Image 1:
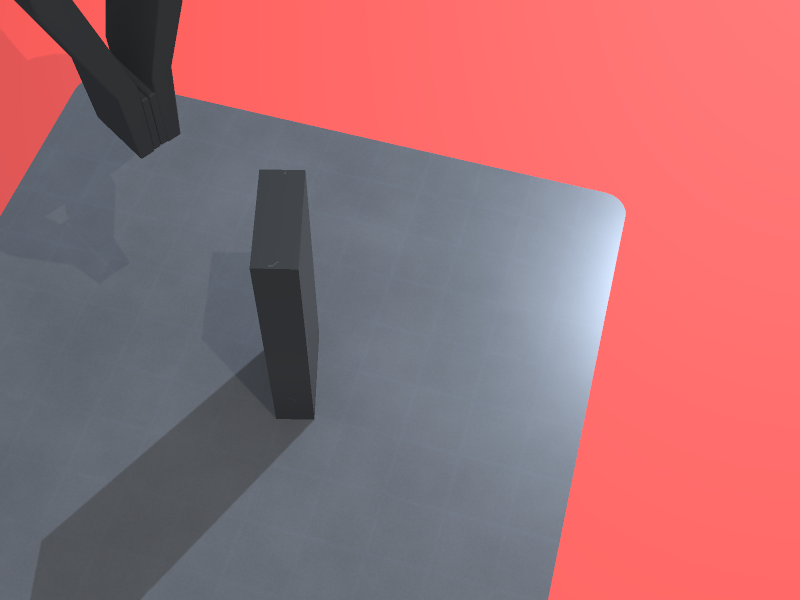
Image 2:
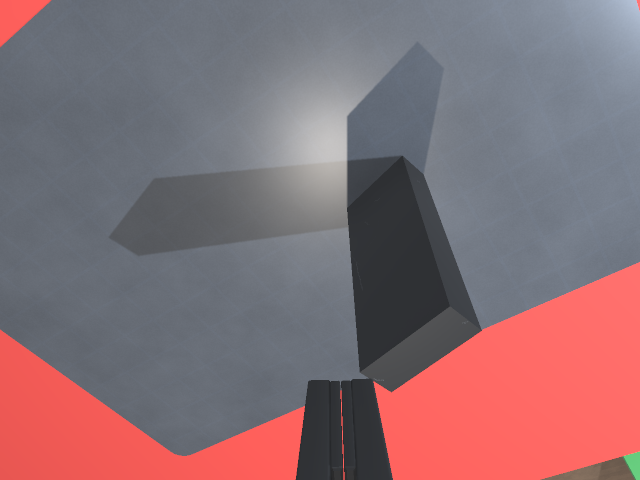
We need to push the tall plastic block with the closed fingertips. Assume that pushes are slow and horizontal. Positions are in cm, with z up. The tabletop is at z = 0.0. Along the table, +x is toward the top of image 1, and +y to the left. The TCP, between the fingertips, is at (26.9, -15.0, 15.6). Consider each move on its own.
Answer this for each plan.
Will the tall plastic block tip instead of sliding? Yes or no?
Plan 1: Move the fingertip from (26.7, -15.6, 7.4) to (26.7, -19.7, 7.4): Yes
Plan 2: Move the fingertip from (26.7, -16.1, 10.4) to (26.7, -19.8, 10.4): Yes
